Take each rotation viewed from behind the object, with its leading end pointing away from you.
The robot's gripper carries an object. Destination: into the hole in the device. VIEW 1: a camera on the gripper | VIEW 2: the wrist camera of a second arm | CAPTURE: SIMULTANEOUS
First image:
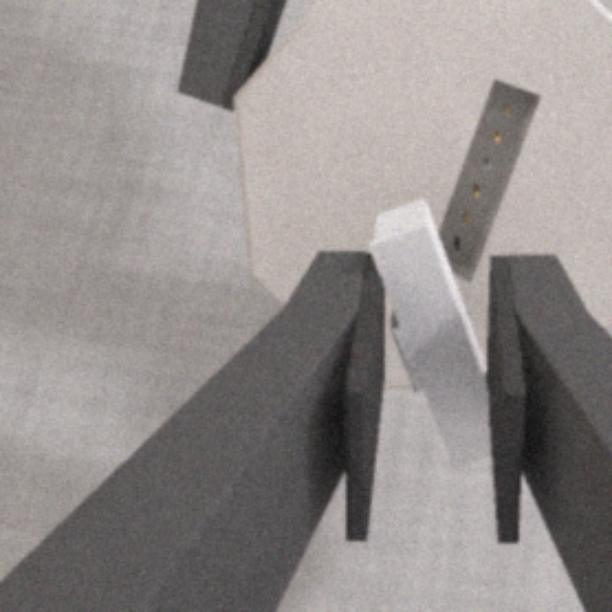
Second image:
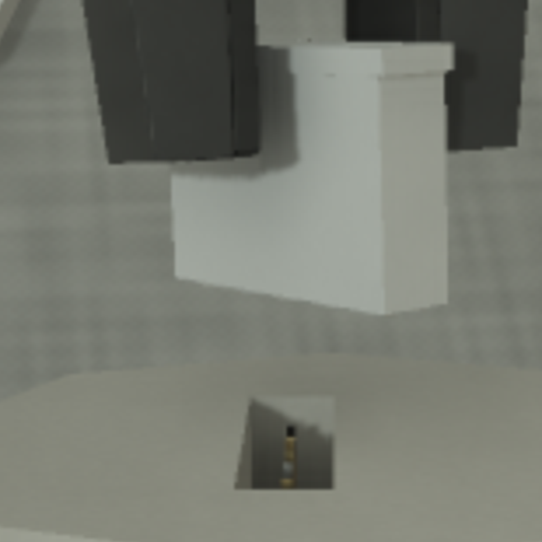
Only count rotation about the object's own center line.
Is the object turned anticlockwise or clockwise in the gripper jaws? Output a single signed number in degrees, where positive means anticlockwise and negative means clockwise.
20.6
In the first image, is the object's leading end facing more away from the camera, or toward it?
away
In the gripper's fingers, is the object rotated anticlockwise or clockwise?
anticlockwise
